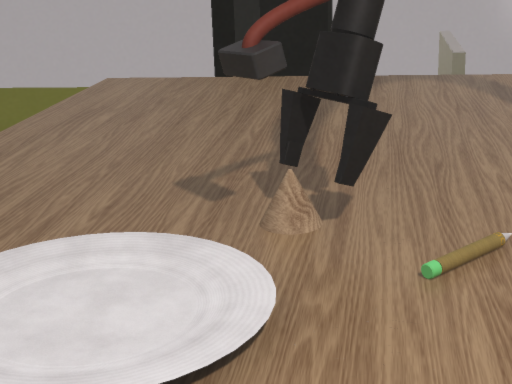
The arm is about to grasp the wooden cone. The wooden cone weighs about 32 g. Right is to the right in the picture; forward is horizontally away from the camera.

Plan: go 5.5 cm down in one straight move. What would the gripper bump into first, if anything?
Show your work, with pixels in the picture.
Path of the gripper's tip: (314, 174) to (315, 228)
Height above the table: 4.5 cm to -0.9 cm
After 4.3 cm, a finger hits the table at (294, 206).
Answer: The table
